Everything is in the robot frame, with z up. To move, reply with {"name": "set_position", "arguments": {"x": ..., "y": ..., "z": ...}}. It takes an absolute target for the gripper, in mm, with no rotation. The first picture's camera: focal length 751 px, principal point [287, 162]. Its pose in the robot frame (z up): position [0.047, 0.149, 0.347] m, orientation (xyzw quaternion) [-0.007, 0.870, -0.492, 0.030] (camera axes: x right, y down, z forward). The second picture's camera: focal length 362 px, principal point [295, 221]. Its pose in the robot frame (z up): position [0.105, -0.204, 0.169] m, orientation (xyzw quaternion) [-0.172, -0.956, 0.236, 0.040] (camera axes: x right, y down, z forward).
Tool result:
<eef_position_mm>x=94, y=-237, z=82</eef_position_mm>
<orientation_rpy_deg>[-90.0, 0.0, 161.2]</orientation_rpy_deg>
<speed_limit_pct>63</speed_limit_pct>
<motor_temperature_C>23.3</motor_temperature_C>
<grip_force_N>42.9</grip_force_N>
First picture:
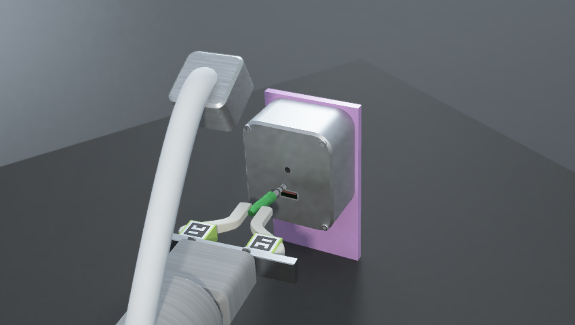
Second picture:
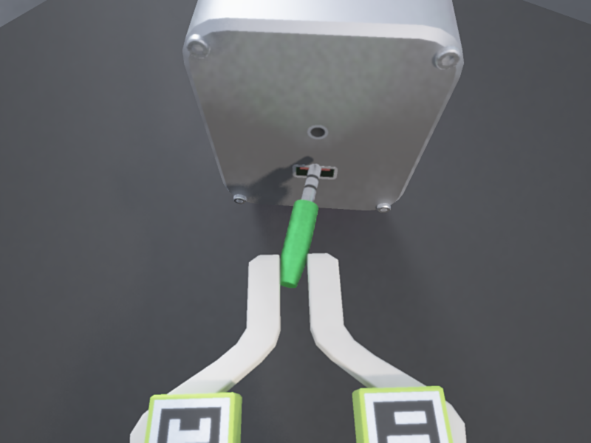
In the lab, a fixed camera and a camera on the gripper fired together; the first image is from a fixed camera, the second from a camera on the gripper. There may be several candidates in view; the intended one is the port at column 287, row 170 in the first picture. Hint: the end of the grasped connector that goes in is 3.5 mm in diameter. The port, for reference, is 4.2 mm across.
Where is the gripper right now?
x=94, y=-237, z=82

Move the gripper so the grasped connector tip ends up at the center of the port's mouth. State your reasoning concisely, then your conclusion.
Now at x=94, y=-237, z=82
Move by x=-2, y=-4, z=9
x: 94 - 2 = 92
y: -237 - 4 = -241
z: 82 + 9 = 91
Final answer: {"name": "set_position", "arguments": {"x": 92, "y": -241, "z": 91}}
